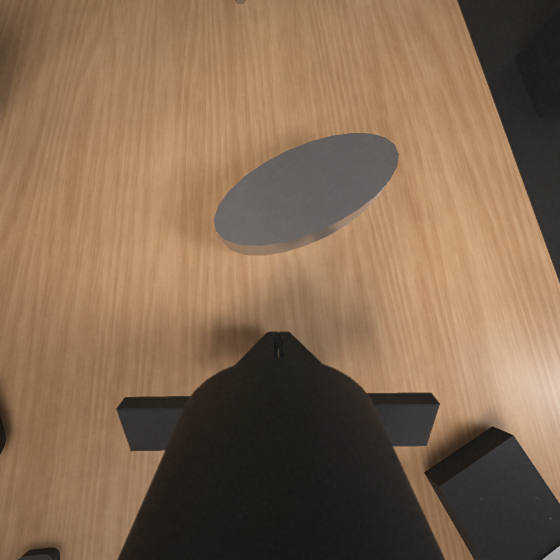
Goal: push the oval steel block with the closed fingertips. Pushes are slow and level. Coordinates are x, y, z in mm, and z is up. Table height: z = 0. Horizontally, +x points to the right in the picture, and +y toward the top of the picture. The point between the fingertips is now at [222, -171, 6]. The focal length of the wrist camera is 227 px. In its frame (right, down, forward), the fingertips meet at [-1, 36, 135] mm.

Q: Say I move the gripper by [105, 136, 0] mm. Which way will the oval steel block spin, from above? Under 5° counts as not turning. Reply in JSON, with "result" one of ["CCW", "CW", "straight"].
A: {"result": "straight"}
